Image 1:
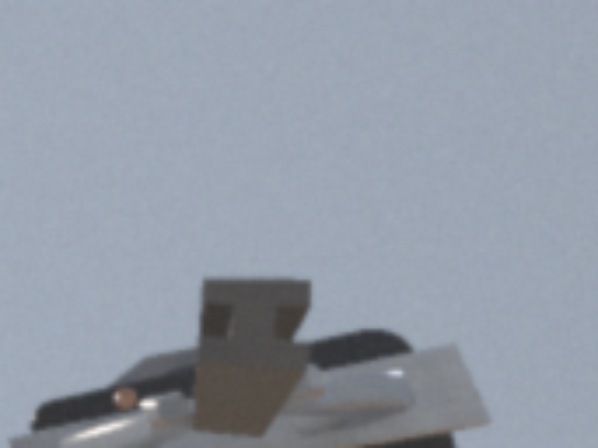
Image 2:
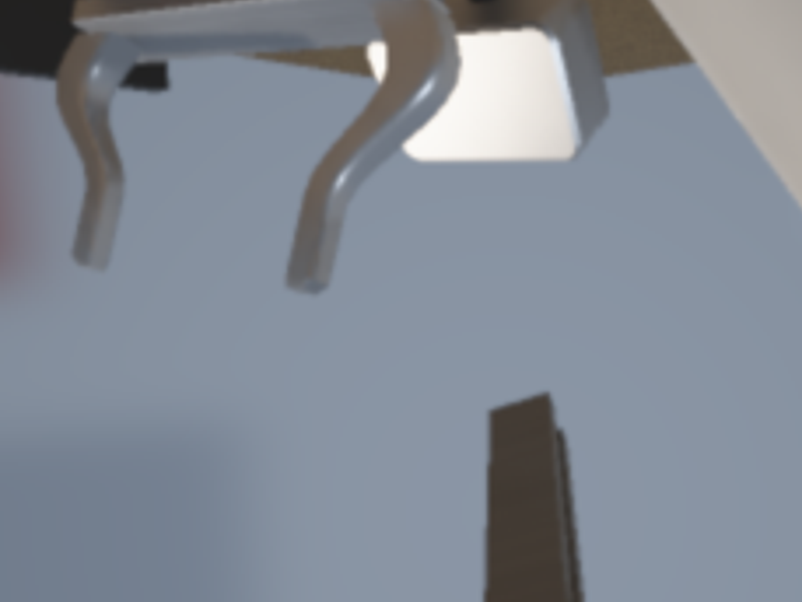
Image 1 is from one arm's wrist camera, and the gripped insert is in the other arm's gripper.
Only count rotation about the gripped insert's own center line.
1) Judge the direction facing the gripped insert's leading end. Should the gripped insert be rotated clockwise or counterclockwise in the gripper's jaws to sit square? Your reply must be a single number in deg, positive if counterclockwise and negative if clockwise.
20
